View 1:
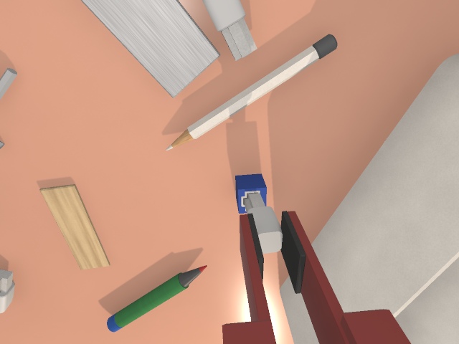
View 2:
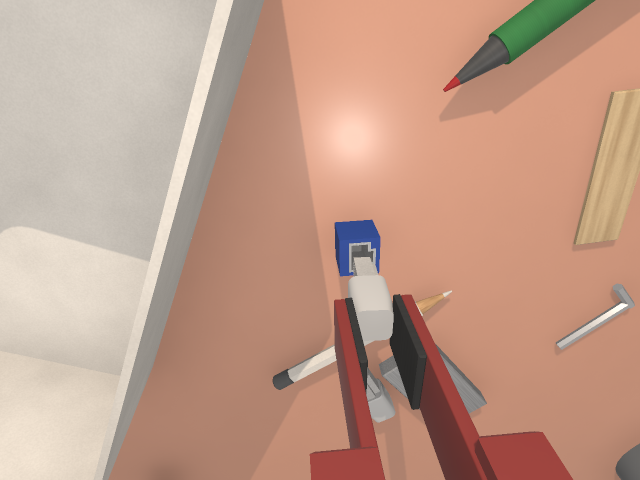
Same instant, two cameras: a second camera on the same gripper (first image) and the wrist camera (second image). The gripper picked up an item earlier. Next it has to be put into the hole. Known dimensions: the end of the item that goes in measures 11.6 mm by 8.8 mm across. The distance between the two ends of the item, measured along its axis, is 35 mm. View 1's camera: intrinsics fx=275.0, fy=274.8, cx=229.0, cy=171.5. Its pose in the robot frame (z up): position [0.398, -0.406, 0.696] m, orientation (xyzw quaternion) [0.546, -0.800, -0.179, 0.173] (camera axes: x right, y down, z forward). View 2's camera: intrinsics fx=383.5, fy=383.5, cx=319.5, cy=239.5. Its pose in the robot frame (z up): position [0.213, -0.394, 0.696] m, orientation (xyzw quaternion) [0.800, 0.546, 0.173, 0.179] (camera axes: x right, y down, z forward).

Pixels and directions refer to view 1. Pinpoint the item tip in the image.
(253, 201)

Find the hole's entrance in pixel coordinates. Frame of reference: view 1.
(252, 200)

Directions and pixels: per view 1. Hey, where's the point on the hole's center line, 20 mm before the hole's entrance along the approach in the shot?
(258, 221)

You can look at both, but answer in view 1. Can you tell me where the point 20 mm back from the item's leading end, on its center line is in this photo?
(262, 223)

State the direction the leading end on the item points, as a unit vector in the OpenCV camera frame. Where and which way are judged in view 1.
[-0.13, -0.47, 0.87]

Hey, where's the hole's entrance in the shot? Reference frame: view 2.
(359, 257)

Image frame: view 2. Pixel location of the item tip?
(361, 268)

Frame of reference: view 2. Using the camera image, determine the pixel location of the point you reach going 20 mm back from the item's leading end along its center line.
(368, 298)

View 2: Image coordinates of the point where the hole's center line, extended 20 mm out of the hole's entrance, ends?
(368, 285)

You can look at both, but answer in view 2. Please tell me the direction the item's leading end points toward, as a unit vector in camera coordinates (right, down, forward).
[-0.03, -0.48, 0.88]

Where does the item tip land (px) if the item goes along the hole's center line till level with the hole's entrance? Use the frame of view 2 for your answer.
(359, 262)

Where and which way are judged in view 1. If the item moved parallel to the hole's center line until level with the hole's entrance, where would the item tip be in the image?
(252, 197)

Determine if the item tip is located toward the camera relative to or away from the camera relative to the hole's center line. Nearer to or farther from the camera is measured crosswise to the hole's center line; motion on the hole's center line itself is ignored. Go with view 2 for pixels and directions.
away

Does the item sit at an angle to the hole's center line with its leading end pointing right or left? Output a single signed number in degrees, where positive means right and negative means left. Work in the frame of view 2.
2.8

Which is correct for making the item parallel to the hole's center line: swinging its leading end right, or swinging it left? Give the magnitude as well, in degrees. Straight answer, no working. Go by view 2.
2.8° left

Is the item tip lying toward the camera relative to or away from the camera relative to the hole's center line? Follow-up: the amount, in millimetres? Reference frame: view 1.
2.6 mm toward
